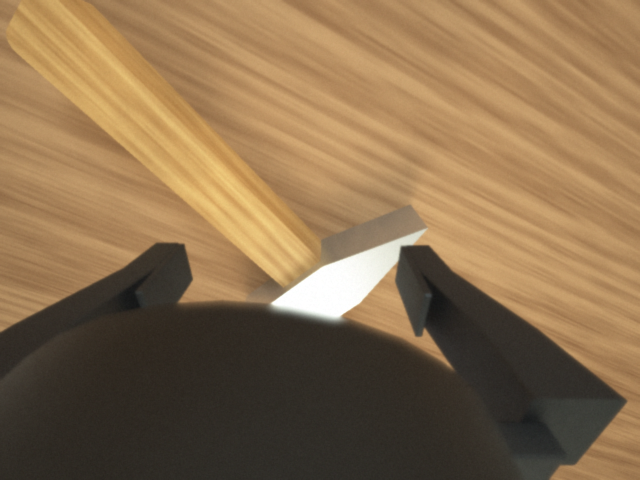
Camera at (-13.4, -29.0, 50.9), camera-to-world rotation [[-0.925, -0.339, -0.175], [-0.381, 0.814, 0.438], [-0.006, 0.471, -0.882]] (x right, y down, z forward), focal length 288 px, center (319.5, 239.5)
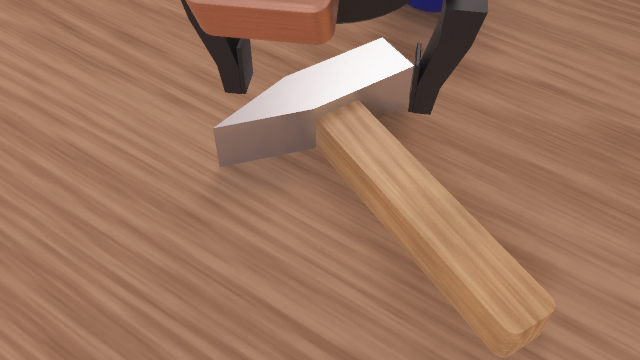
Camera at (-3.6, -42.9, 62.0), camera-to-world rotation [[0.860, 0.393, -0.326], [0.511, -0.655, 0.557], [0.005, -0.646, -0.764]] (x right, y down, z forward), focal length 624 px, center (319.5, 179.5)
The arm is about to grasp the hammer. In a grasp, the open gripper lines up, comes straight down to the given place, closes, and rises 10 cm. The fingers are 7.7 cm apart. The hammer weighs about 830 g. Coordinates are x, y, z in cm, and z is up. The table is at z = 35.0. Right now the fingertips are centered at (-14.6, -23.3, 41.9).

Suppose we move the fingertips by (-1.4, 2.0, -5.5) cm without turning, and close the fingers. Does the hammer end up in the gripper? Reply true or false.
false

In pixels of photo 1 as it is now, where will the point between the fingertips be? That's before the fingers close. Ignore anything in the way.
(313, 245)

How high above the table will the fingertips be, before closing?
1.4 cm

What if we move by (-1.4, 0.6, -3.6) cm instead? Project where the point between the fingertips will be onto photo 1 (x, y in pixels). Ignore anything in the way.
(322, 243)

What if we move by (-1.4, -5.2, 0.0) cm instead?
(397, 143)
